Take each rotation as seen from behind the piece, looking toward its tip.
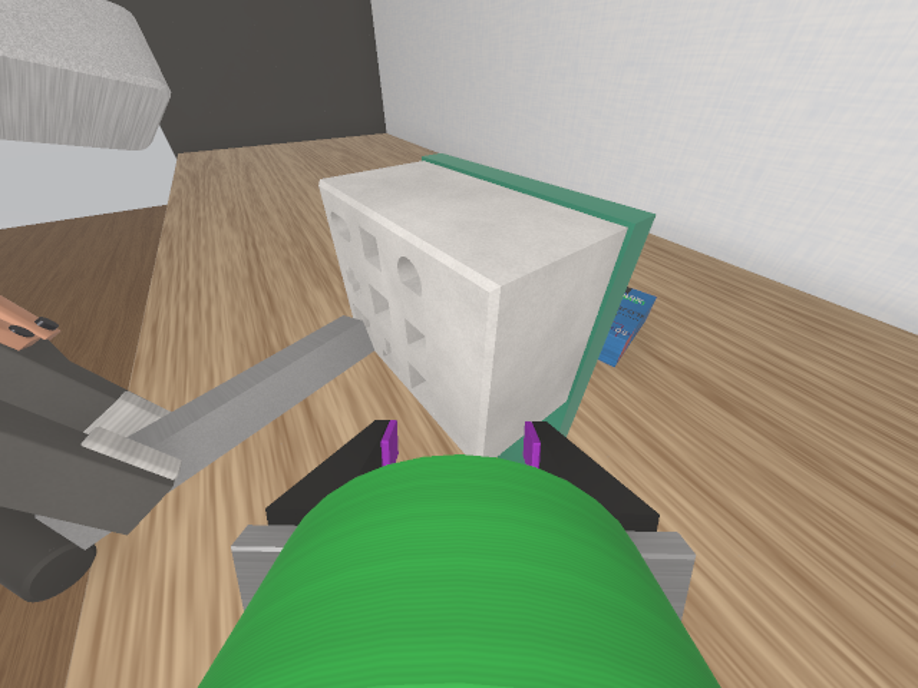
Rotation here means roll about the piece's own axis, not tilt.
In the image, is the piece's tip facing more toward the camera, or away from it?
away
